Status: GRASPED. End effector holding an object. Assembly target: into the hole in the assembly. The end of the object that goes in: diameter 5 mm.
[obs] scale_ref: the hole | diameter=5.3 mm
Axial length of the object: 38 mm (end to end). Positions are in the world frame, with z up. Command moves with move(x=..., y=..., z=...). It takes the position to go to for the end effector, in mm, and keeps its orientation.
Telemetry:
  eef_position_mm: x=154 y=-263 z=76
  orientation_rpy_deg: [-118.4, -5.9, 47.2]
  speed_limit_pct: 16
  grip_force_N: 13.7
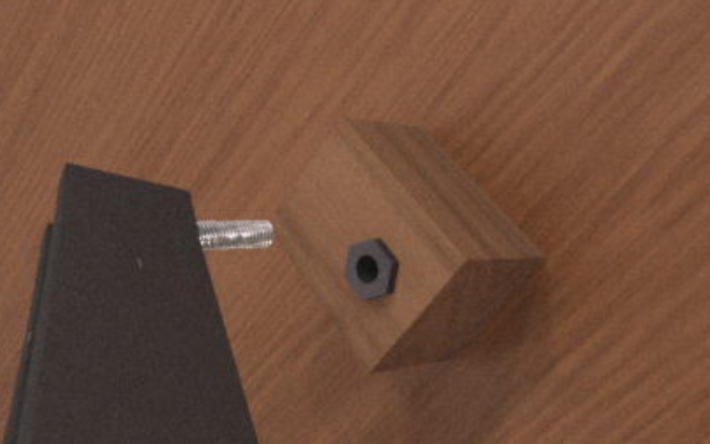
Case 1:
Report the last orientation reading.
[-118.4, -5.9, 47.2]
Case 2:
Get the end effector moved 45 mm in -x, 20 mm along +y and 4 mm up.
move(x=109, y=-243, z=80)
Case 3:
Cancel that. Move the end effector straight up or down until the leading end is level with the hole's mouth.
move(x=154, y=-263, z=58)
